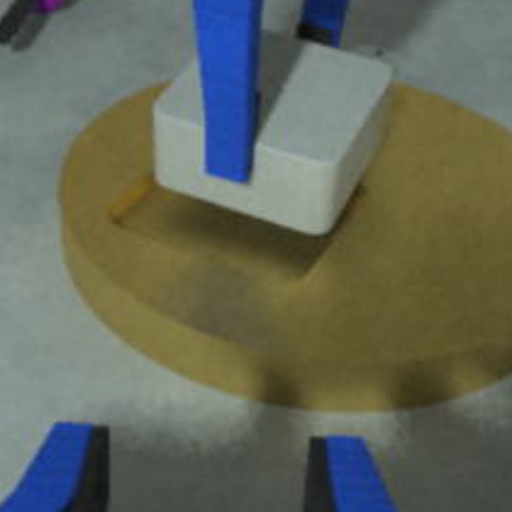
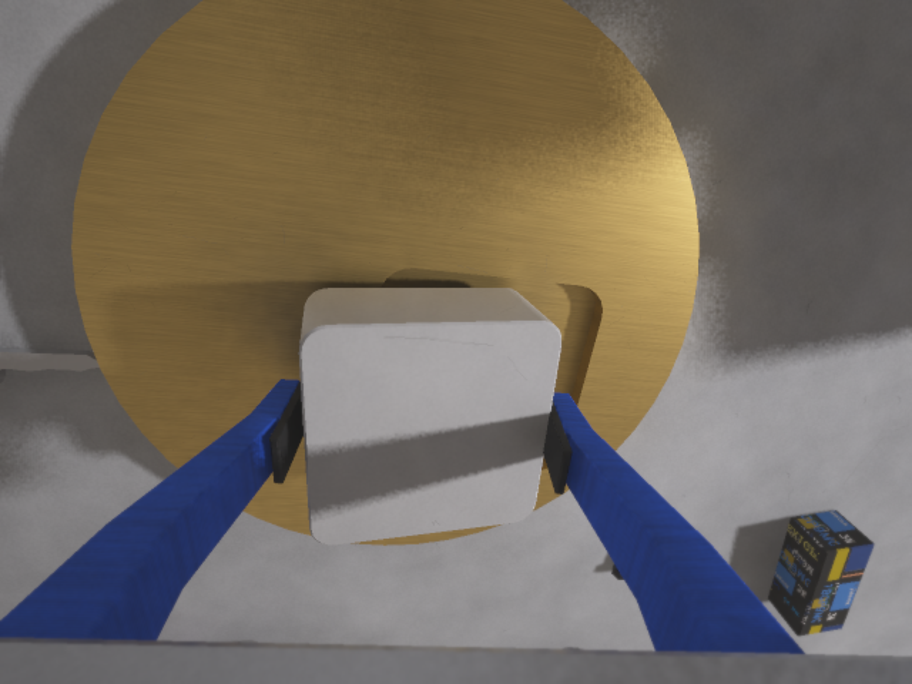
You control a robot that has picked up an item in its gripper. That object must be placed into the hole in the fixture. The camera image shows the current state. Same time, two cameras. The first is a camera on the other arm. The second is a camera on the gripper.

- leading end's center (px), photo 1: [271, 158]
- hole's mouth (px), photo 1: [242, 201]
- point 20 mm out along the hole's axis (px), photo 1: [247, 144]
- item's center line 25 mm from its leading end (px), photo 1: [277, 89]
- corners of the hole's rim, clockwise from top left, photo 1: [95, 218], [202, 128], [376, 186], [292, 292]
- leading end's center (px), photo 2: [415, 386]
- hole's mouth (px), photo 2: [481, 381]
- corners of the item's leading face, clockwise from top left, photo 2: [302, 287], [525, 286], [503, 462], [313, 480]
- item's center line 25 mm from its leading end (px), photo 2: [433, 437]
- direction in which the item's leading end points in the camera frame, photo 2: [-0.23, -0.39, 0.89]
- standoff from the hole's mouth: 5.5 mm
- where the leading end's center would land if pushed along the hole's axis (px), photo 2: [415, 377]
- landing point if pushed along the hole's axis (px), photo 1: [269, 173]

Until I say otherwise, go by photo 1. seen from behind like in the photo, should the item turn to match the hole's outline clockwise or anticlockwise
clockwise

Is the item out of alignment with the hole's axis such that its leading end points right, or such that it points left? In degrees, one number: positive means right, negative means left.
1.1

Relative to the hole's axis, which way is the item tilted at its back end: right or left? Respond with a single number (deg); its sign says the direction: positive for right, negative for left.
-1.1

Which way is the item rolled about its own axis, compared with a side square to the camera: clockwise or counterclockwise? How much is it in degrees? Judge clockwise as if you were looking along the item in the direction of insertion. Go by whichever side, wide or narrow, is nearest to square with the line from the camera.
clockwise, 19.5°

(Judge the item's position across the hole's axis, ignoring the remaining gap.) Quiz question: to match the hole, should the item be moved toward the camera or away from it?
Toward it

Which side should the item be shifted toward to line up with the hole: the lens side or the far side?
the lens side

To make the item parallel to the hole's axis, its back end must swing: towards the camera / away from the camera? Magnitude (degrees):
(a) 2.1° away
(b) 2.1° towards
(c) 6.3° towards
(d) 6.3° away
d

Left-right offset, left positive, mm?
-7.6 mm

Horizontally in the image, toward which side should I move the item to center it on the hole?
The left.
